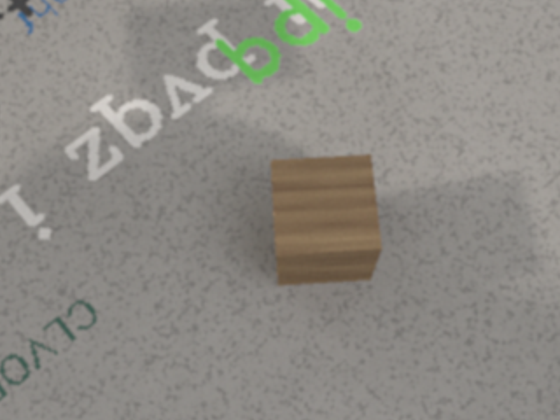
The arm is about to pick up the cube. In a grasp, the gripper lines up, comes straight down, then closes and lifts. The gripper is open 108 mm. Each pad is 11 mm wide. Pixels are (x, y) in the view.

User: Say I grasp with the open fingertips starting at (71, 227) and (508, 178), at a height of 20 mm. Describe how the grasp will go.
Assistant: It's held firmly, and lifts cleanly.
